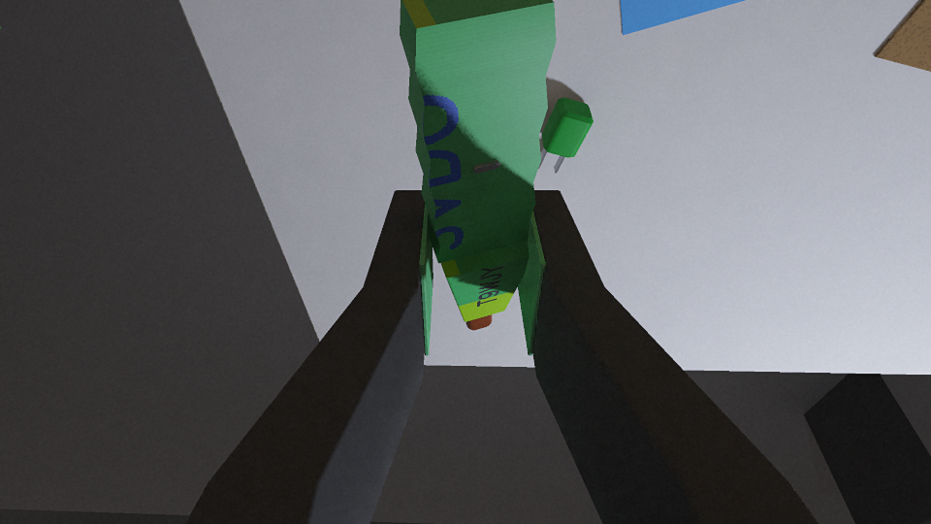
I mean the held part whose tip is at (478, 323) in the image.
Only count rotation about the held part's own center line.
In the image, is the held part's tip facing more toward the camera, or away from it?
Away
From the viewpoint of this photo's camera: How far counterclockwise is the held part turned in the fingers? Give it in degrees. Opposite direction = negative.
17
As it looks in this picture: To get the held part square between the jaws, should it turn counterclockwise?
No
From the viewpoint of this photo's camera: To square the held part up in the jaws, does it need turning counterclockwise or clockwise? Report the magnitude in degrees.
17 degrees clockwise
